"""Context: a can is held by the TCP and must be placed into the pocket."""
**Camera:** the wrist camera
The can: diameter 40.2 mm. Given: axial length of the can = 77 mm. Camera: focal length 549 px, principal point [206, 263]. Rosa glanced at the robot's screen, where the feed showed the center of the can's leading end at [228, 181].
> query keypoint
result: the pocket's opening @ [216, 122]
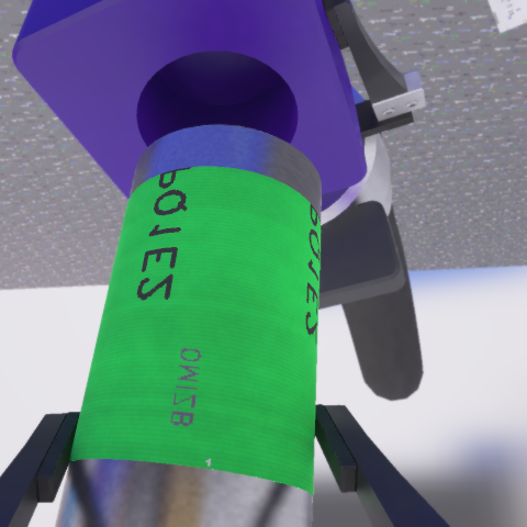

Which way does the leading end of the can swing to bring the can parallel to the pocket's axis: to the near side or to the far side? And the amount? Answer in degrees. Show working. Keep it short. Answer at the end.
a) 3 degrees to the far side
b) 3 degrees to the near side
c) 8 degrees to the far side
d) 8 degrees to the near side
If it were straight, the can would be seen about 46° from end-on
It's seen about 54° from end-on
Its tail end leans 54 - 46 = 8° to the far side, so its leading end points to the near side
Answer: c

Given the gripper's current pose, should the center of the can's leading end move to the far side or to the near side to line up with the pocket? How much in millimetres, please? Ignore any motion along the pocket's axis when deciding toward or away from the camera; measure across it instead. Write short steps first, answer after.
Leading end at [228, 181], pocket at [216, 122]
Gap along the axis ≈ 26.9 mm
Pushed straight in, it lands at [229, 102]
Its miss has a component of 20.3 px to the near side
Scale that way ≈ 3.2 px/mm
Offset = 20.3 / 3.2 = 6.3 mm
Answer: 6.3 mm to the far side

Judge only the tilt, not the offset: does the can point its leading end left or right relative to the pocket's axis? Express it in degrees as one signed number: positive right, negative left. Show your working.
Leading end at [228, 181]
50 mm back along its center line: [199, 411]
If it were straight, that would be at [225, 401]
The difference has a component of 26.6 px left
At about 5.85 px/mm, that's 26.6 / 5.85 = 4.5 mm
Its tail end leans asin(4.5 / 50) = 5° that way, so its leading end points right
Answer: 5

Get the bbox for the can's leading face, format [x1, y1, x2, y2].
[146, 124, 311, 225]

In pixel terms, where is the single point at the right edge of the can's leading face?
[311, 189]

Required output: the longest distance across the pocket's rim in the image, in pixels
161

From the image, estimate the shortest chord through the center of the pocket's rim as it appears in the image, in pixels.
128

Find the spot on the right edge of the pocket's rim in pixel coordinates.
[297, 124]

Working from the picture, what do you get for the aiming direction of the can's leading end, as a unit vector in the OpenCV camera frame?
[0.12, -0.88, 0.46]

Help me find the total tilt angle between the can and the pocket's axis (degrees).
9
